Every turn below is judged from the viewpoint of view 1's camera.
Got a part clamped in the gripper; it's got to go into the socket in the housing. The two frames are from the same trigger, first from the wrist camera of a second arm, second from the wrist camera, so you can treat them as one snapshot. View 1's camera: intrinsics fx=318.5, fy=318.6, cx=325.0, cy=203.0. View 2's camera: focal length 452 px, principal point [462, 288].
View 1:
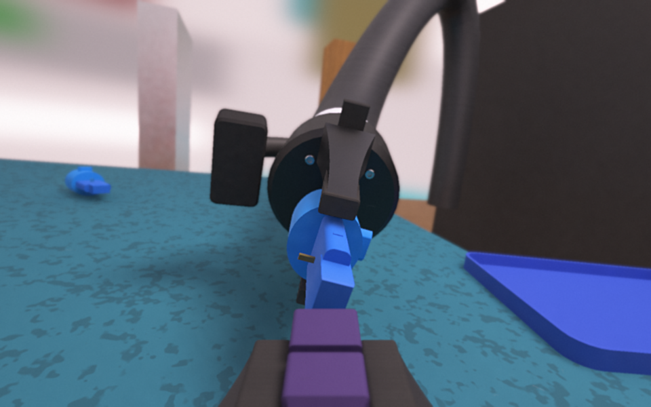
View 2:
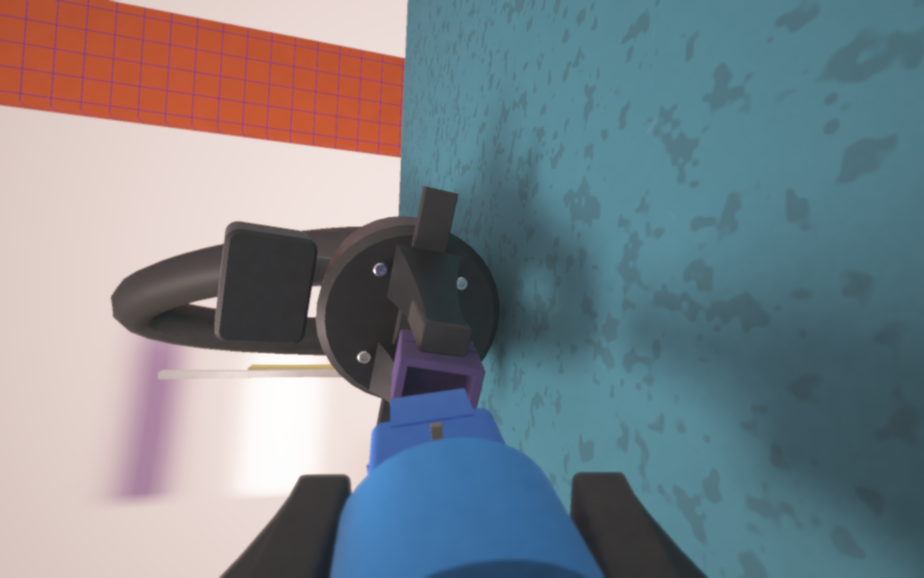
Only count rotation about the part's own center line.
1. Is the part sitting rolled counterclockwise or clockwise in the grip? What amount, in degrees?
5 deg clockwise
